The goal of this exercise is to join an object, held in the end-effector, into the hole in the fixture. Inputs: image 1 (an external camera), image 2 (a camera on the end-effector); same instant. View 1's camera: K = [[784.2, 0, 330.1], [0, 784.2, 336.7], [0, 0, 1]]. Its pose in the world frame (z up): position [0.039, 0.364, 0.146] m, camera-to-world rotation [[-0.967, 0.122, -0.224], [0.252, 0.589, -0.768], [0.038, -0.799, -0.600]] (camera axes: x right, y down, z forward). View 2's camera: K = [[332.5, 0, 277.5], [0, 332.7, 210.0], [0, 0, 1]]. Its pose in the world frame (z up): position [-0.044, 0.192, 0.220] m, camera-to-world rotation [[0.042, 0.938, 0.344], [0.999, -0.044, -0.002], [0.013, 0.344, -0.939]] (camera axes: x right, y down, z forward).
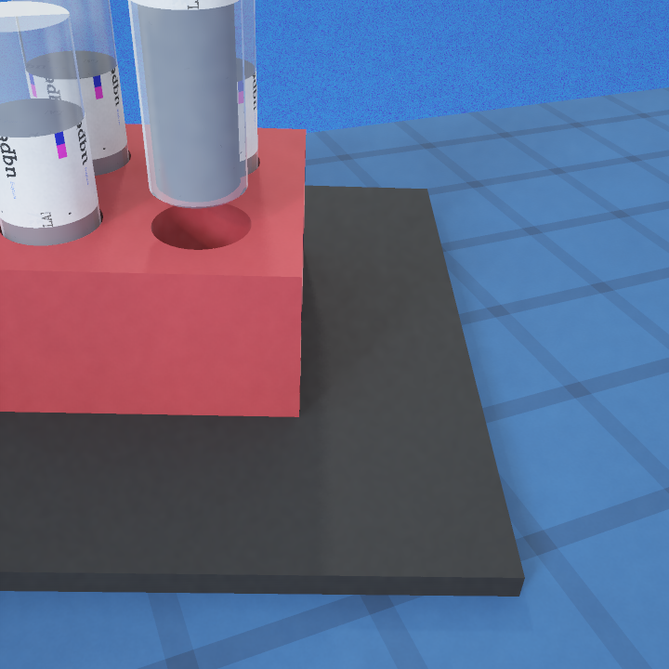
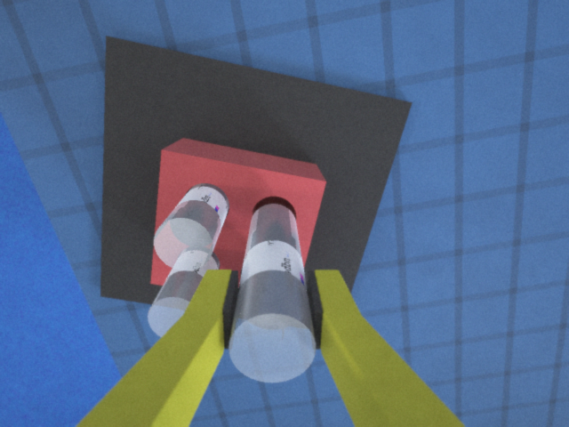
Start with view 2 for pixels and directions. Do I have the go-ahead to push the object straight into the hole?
Yes. It's lined up and straight, so push it straight in.
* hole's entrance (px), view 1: x=201, y=224
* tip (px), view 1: x=199, y=188
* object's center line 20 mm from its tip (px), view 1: x=193, y=107
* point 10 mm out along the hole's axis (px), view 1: x=199, y=187
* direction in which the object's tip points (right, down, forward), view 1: [-0.04, 0.80, 0.60]
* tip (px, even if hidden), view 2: x=273, y=224
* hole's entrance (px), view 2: x=273, y=217
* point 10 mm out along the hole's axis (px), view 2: x=273, y=224
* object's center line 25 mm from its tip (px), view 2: x=273, y=246
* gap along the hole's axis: 9.8 mm
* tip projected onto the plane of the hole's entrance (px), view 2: x=273, y=217
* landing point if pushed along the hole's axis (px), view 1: x=201, y=224
